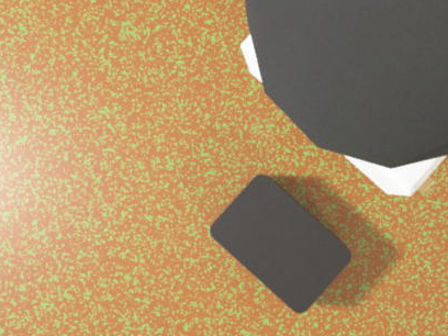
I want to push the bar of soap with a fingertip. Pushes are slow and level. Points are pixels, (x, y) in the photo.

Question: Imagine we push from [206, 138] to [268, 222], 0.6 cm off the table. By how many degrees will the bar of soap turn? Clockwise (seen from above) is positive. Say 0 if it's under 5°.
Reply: 0
